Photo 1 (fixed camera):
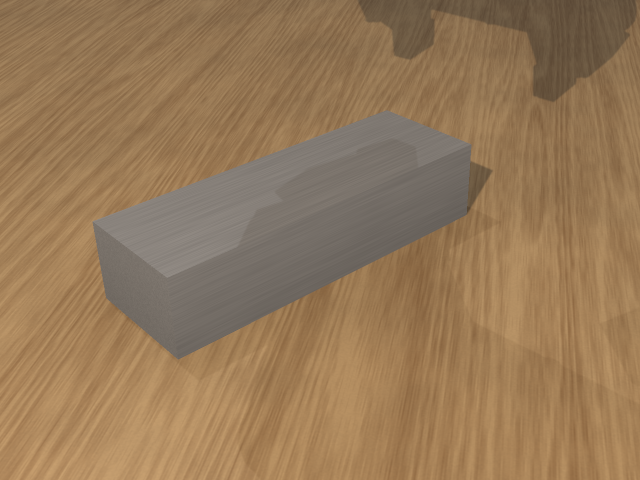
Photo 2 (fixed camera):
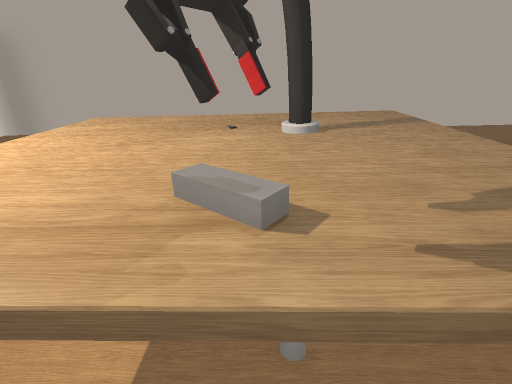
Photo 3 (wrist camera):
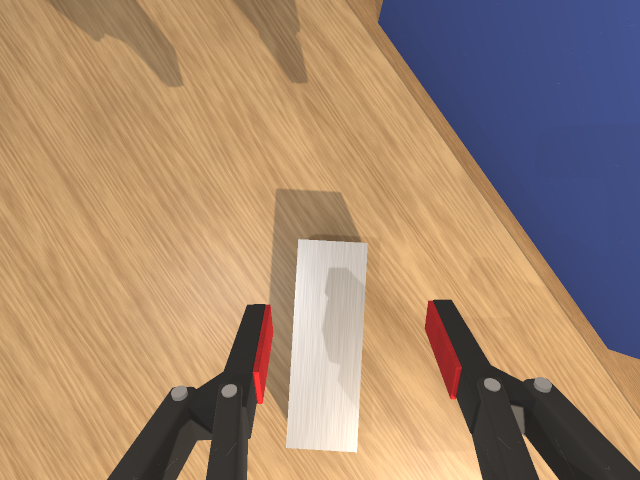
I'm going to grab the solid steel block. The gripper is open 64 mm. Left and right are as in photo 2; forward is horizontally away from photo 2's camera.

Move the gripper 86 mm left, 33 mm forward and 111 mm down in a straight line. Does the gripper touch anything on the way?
Yes.
